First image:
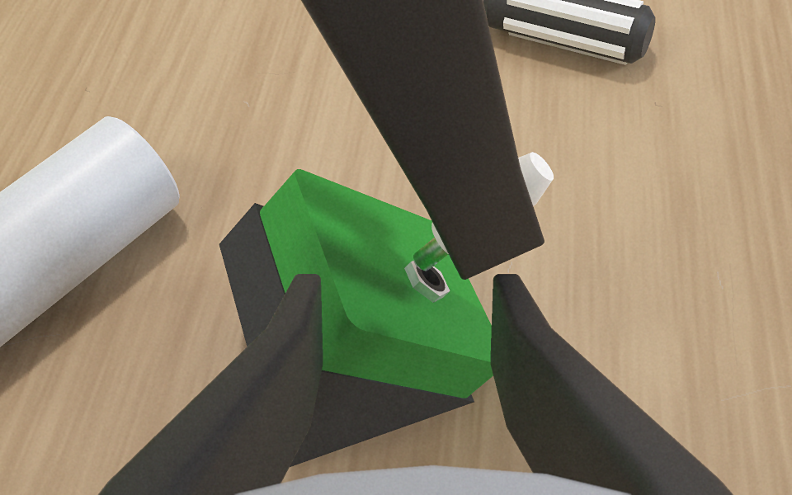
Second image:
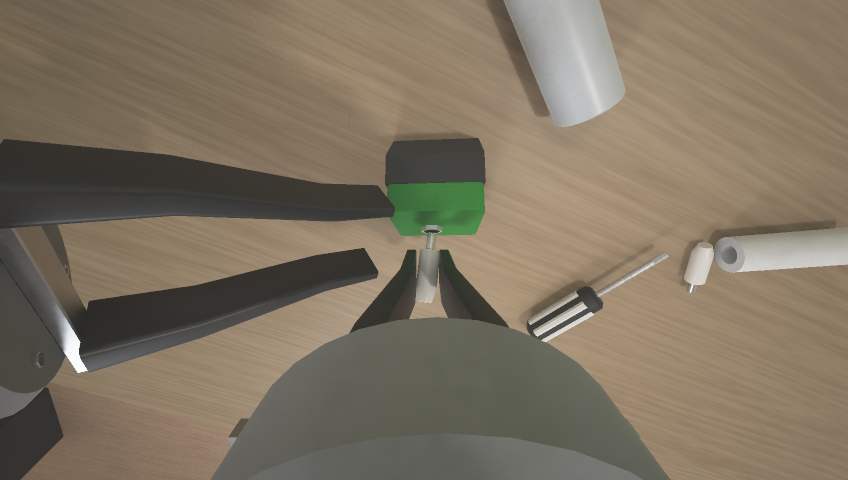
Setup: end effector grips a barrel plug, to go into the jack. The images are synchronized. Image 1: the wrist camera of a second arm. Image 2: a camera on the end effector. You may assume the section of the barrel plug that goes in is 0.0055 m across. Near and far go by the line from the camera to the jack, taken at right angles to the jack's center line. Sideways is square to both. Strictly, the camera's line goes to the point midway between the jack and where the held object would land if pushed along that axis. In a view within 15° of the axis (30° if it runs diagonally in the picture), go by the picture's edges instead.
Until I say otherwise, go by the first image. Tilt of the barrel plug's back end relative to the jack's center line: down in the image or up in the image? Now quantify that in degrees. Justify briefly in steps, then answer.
Tip at (419, 263)
30 mm back along its center line: (506, 194)
If it were straight, that would be at (501, 184)
The difference has a component of 10.7 px down in the image
At about 4.23 px/mm, that's 10.7 / 4.23 = 2.5 mm
Its back end leans asin(2.5 / 30) = 5° that way, so its tip points up in the image
So: down, 5°

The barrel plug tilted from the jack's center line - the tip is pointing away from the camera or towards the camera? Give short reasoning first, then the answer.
Tip at (419, 263)
30 mm back along its center line: (506, 194)
If it were straight, that would be at (501, 184)
The difference has a component of 2.8 px towards the camera
At about 1.33 px/mm, that's 2.8 / 1.33 = 2.1 mm
Its back end leans asin(2.1 / 30) = 4° that way, so its tip points away from the camera
So: away

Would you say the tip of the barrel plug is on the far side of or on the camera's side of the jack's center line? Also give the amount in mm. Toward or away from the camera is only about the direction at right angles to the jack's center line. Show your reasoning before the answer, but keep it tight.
The first image: tip at (419, 263), jack at (430, 276)
The second image: tip at (432, 232), jack at (431, 231)
Let g be the gap along the axis, d the offset away from the first image's camera, and s the offset downward in the first image
s ≈ -4.4 mm
In the first image it looks 0.1 mm out along the axis: 0.9 g + 0.43 d = 0.1
In the second image it looks 0.1 mm across the axis (right is positive): 0.66 d - 0.75 s = 0.1
Solving: g = 2.4 mm, d = -4.8 mm
So: camera's side, 4.8 mm
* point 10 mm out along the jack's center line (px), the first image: (456, 252)
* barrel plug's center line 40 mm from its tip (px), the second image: (424, 300)
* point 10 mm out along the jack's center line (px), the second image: (431, 247)
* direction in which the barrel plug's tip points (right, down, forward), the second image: [0.11, -0.97, 0.20]
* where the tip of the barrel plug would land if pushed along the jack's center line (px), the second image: (432, 229)
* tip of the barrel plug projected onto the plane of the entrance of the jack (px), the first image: (412, 269)
